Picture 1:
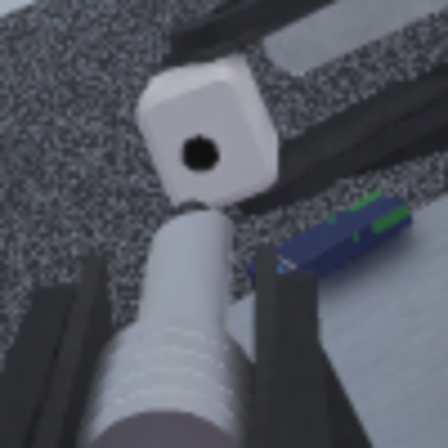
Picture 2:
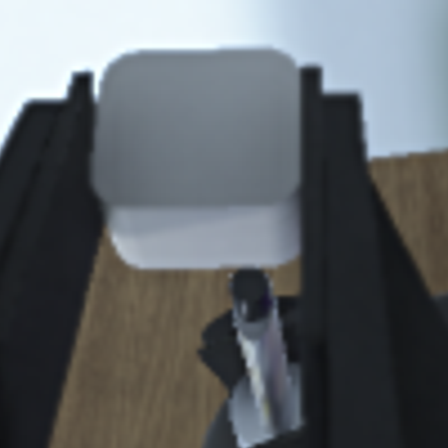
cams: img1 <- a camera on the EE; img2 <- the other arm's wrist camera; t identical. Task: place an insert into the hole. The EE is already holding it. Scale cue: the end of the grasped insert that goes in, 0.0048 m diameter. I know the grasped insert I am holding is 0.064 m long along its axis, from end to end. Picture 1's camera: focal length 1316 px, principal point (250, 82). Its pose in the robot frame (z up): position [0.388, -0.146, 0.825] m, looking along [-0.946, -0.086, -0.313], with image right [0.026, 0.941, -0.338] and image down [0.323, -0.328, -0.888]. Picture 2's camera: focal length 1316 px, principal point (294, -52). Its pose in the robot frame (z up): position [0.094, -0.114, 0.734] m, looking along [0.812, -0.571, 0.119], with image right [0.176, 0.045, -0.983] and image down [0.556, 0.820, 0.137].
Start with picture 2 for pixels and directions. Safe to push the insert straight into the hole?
No. Shift the insert 1 mm left and 1 mm to the far side. Then slide it straight in.
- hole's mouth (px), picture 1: (199, 154)
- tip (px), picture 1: (192, 218)
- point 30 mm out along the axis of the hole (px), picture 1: (184, 215)
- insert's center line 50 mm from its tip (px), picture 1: (173, 404)
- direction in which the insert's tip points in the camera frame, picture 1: [-0.01, -0.21, 0.98]
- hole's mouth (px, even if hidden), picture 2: (221, 183)
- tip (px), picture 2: (248, 284)
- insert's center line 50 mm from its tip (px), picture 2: (279, 411)
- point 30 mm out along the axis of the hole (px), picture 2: (240, 287)
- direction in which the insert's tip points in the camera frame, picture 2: [-0.06, -0.59, -0.81]
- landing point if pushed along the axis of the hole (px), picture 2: (233, 186)
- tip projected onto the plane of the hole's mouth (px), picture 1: (205, 161)
